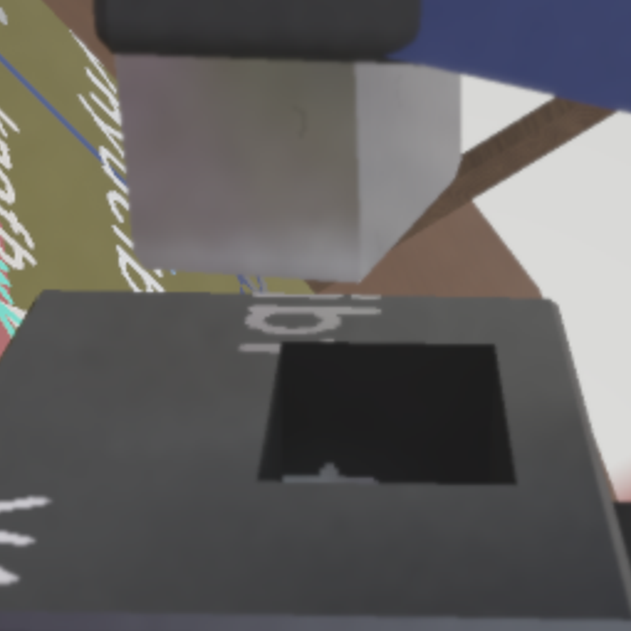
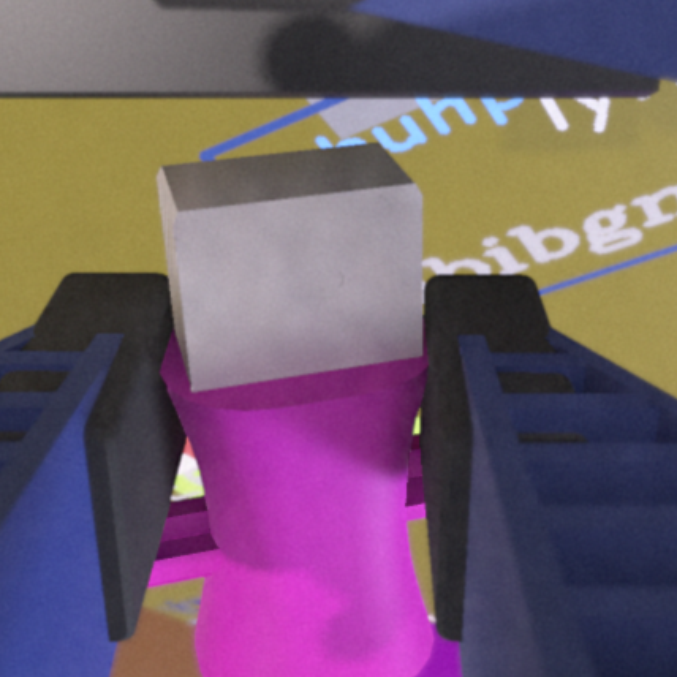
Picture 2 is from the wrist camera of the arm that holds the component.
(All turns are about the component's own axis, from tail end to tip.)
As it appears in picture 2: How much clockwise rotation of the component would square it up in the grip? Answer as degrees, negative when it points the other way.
15
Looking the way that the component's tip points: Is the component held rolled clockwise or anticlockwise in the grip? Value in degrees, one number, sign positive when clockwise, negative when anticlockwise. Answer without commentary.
15
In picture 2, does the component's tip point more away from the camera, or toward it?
Toward
